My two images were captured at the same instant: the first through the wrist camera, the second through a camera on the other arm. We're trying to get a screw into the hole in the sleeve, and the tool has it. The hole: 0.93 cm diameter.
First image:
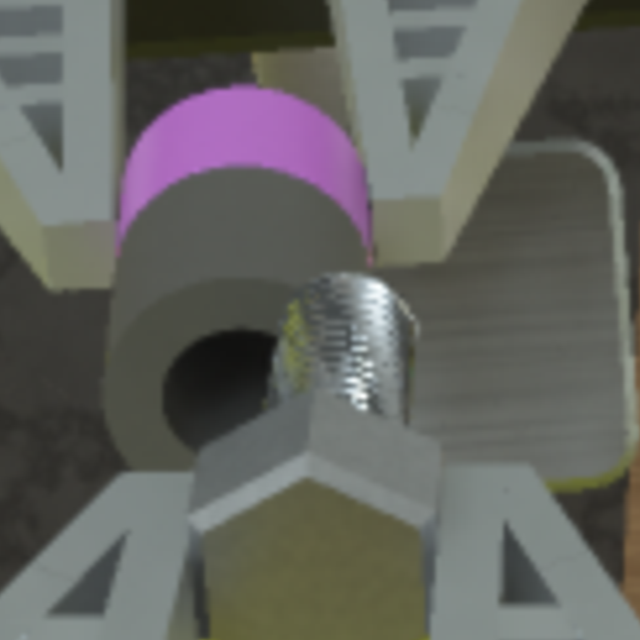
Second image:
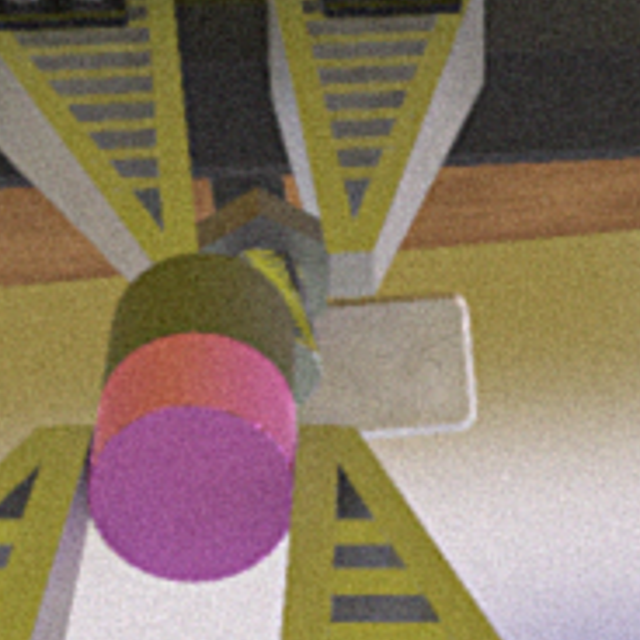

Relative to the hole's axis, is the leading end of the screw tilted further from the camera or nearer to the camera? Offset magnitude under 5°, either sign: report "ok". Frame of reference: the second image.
ok
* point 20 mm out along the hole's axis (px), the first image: [236, 582]
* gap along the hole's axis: 1.7 mm
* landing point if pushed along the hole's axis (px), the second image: [279, 384]
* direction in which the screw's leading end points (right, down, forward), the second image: [0.12, 0.43, -0.89]
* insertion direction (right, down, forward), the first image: [-0.11, -0.50, 0.86]
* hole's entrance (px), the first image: [241, 398]
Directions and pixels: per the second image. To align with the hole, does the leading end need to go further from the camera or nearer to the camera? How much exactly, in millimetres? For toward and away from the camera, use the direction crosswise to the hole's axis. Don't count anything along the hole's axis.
nearer, 4.7 mm
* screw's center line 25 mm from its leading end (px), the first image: [318, 555]
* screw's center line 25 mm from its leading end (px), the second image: [259, 261]
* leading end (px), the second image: [279, 374]
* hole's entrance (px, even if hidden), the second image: [203, 335]
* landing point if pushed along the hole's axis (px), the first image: [348, 316]
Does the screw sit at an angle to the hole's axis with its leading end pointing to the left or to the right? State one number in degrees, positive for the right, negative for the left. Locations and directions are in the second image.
4.4
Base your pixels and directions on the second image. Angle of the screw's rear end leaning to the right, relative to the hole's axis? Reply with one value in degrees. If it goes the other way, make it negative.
-4.4
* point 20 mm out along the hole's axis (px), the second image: [209, 239]
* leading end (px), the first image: [348, 330]
